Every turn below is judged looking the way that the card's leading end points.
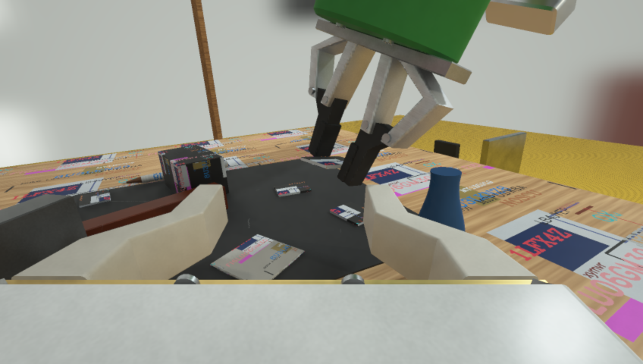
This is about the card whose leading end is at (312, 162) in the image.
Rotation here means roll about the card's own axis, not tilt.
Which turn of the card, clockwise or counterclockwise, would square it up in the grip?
Counterclockwise
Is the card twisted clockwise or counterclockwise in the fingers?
Clockwise
